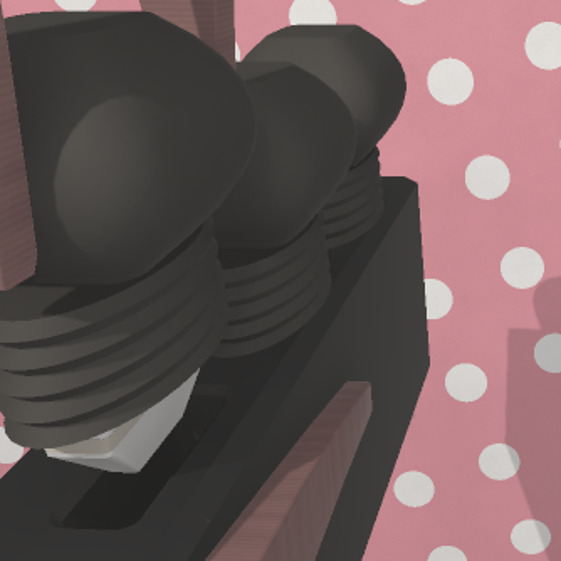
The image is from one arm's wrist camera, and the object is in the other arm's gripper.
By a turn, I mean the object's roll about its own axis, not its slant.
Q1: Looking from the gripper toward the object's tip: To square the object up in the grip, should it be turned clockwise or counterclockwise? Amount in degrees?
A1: clockwise, 5 degrees
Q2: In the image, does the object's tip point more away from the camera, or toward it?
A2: away
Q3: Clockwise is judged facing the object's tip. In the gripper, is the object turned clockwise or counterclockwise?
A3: clockwise
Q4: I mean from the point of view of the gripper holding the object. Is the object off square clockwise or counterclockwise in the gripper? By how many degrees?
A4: counterclockwise, 5 degrees
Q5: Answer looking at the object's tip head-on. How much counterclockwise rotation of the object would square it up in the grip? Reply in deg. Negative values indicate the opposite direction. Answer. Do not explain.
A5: +5
